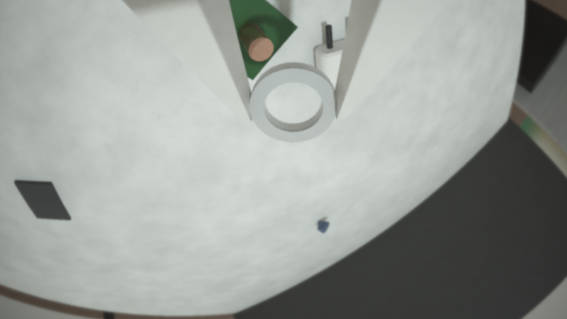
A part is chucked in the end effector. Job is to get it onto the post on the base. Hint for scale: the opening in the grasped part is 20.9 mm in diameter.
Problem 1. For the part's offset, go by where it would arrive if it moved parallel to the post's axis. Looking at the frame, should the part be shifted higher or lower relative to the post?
Higher
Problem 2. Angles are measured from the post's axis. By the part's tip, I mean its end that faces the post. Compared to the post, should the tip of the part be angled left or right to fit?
Left.
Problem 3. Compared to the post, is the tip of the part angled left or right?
Right.
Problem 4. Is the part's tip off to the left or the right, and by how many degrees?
The right, 20°
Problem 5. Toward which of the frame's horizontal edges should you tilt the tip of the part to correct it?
Toward the top edge
